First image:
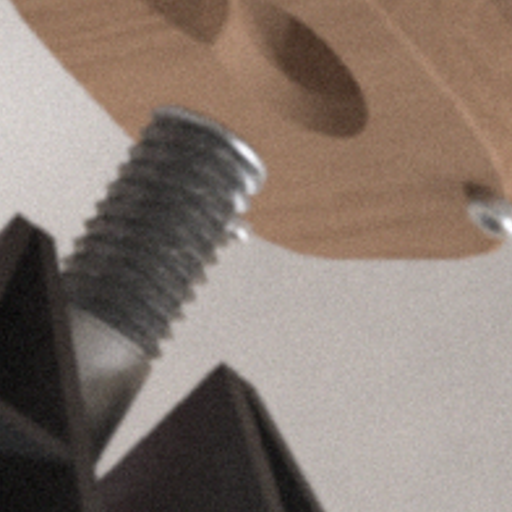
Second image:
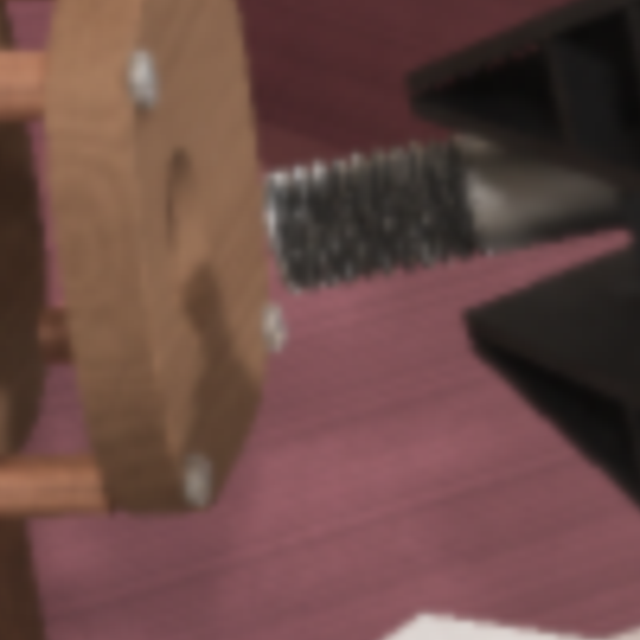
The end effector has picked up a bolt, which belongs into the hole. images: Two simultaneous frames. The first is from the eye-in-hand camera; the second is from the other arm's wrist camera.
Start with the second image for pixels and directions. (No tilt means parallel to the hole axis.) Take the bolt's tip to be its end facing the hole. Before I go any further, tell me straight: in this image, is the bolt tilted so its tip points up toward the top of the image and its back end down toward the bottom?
No
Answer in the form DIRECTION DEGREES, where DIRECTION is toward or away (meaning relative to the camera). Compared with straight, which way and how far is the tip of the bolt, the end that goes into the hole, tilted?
away 2.6
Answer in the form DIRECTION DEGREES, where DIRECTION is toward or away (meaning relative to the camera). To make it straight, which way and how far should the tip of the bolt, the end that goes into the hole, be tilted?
toward 2.6
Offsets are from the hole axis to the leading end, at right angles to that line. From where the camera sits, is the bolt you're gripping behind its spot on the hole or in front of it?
Behind
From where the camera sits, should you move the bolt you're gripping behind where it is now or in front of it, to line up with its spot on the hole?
In front
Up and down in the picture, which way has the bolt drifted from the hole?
Up
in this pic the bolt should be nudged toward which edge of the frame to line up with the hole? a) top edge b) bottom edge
b
